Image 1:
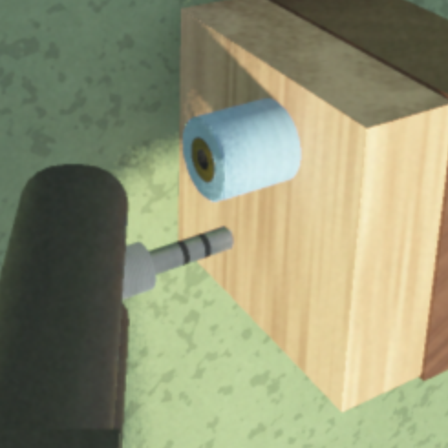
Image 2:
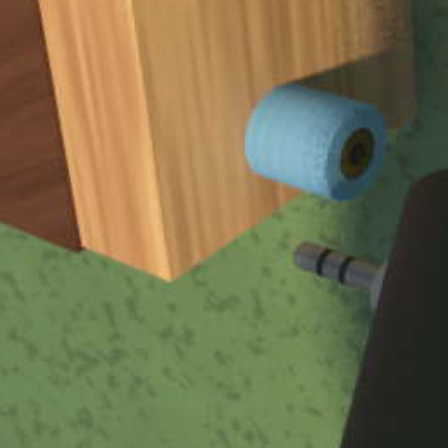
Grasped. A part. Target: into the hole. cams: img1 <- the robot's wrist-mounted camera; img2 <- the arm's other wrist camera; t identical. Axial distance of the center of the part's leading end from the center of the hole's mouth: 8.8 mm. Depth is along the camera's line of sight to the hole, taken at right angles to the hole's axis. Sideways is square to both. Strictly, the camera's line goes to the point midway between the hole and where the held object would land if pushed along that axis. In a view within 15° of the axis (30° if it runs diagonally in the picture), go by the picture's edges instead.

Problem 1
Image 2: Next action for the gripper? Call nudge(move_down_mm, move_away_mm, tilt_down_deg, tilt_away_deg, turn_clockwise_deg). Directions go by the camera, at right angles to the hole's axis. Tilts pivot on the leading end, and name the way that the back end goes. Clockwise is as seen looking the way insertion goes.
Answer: nudge(-14.9, 16.7, 0, 0, 0)
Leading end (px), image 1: (229, 236)
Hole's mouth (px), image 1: (202, 159)
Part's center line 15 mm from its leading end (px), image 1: (138, 267)
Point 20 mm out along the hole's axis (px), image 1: (94, 190)
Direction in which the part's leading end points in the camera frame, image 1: [0.86, -0.17, 0.48]
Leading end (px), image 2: (299, 253)
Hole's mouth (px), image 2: (357, 153)
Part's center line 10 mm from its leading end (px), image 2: (361, 275)
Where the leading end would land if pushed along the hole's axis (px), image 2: (248, 234)
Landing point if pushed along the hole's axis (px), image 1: (279, 220)
